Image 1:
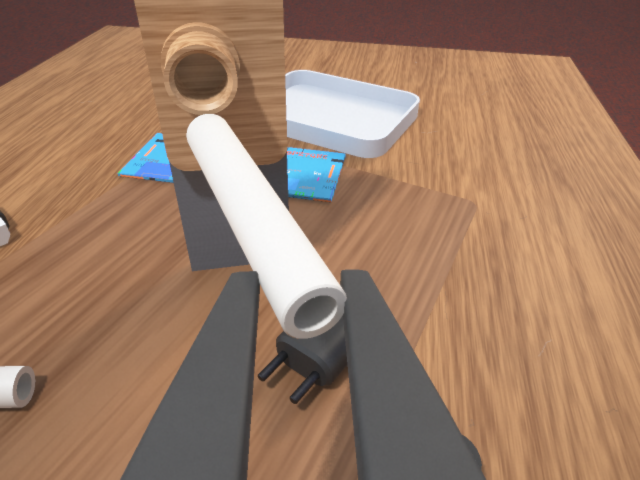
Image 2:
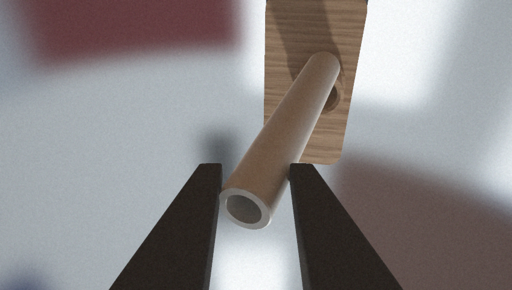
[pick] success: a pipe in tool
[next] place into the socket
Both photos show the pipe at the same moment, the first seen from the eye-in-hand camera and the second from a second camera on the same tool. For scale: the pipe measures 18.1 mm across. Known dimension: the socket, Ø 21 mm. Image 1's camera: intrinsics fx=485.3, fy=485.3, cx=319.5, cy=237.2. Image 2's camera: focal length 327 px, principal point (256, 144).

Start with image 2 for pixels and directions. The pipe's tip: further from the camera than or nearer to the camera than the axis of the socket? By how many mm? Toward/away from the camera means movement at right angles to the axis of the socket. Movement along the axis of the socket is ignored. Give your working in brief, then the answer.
Image 2: tip at (323, 67), socket at (319, 96)
Image 1: tip at (208, 134), socket at (201, 81)
Let g be the gap along the axis, d the offset away from image 2's camera, and s the offset to the right in image 2
s ≈ 2.6 mm
In image 2 it looks -15.7 mm out along the axis: 0.45 g + 0.9 d - 0.01 s = -15.7
In image 1 it looks 20.9 mm out along the axis: 0.36 g - 0.9 d + 0.23 s = 20.9
Solving: g = 5.7 mm, d = -20.3 mm
Answer: nearer, 20.3 mm
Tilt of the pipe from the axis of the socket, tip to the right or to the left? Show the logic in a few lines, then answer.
Tip at (323, 67)
50 mm back along its center line: (298, 111)
If it were straight, that would be at (325, 111)
The difference has a component of 26.6 px to the left
At about 2.34 px/mm, that's 26.6 / 2.34 = 11.4 mm
Its back end leans asin(11.4 / 50) = 13° that way, so its tip points to the right
Answer: right
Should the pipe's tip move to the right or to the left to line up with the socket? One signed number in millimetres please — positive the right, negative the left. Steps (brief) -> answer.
Tip at (323, 67), socket at (319, 96)
Gap along the axis ≈ 5.6 mm
Pushed straight in, it lands at (323, 63)
Its miss has a component of 4.5 px to the right
Scale that way ≈ 1.75 px/mm
Offset = 4.5 / 1.75 = 2.6 mm
Answer: -2.6
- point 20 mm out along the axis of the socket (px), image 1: (201, 102)
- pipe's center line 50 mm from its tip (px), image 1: (244, 194)
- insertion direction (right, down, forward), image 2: [0.15, -0.57, 0.81]
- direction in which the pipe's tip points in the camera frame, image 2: [0.37, -0.56, 0.74]
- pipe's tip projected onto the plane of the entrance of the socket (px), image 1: (208, 128)
